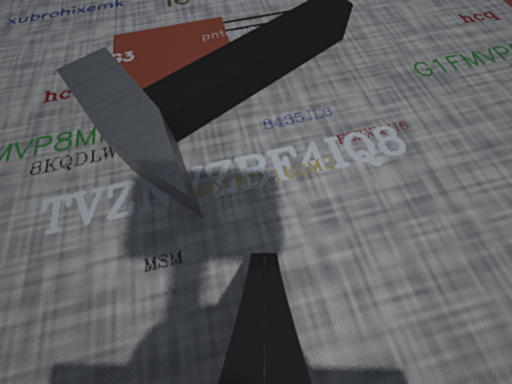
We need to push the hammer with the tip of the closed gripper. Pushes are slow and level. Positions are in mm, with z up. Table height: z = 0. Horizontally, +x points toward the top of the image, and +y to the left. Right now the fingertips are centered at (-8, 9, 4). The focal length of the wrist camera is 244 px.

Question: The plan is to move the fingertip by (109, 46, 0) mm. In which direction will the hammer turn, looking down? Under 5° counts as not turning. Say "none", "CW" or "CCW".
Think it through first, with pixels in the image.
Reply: The push goes from (264, 260) to (190, 87).
In the image, it goes mostly up.
The center of mass is at (142, 116). Projected to the push's height, it's at (149, 128).
The push's line passes right of the center of mass.
Pushing up, right of the center of mass, turns it counterclockwise.
Answer: CCW

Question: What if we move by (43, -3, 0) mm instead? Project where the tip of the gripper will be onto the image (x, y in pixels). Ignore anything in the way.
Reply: (268, 175)

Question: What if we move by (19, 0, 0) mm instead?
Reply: (263, 219)

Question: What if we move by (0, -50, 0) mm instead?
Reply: (378, 259)

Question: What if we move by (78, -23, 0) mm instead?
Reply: (300, 122)

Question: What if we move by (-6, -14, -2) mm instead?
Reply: (296, 275)
